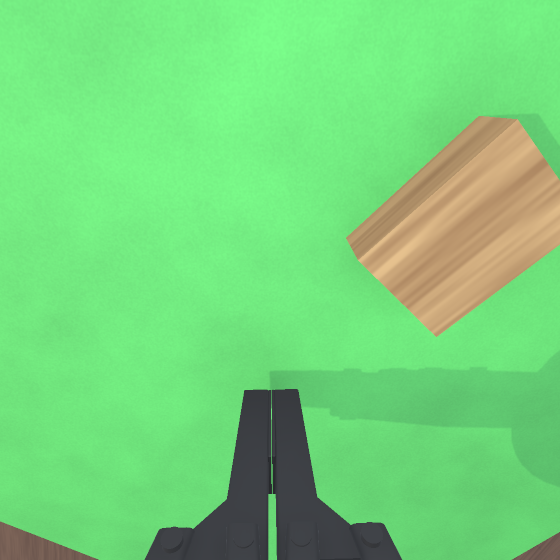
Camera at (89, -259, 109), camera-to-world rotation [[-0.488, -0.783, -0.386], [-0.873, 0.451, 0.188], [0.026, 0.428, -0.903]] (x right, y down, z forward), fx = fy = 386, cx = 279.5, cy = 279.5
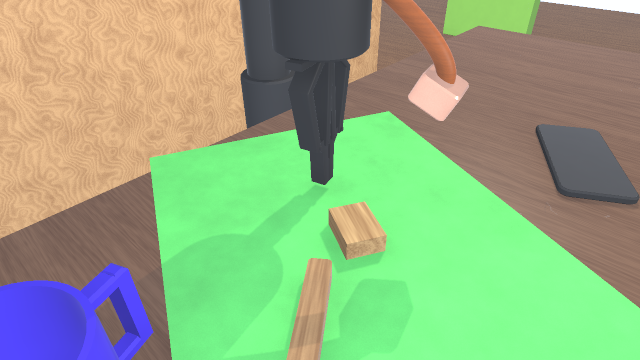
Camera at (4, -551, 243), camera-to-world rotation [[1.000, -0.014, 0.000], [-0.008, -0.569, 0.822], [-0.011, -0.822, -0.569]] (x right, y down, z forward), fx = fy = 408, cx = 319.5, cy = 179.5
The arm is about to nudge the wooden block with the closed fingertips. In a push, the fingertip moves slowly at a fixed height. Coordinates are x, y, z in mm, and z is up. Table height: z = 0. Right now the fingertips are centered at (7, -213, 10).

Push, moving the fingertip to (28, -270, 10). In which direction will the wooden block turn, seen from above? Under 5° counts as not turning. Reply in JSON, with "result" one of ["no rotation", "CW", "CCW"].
{"result": "no rotation"}

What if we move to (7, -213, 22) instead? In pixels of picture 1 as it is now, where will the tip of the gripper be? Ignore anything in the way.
(271, 434)

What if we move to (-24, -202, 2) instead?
(285, 453)

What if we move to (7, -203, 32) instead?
(241, 475)
